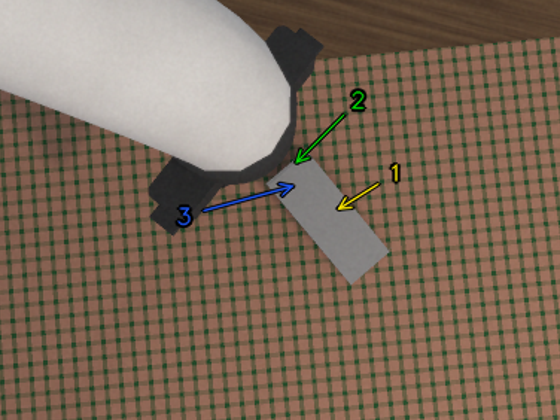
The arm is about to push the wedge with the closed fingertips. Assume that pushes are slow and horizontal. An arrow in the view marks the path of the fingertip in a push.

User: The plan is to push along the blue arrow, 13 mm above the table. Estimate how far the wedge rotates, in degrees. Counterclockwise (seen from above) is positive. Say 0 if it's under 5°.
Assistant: -23
